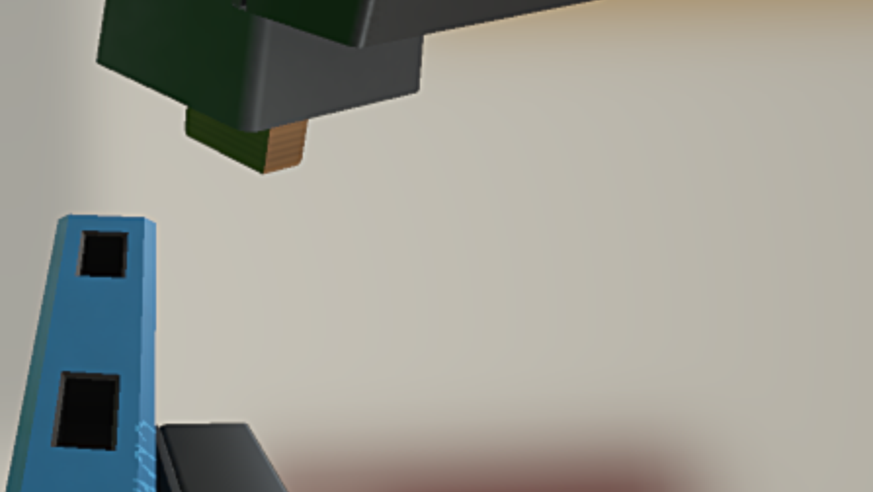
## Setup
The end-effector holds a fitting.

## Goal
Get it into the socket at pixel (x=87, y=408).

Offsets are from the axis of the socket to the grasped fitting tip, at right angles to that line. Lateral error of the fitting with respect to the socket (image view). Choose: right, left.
Right

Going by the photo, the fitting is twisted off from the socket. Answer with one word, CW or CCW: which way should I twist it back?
CW

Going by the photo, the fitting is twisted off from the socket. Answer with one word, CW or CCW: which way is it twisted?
CCW

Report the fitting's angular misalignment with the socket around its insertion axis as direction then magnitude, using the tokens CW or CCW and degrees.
CCW 36
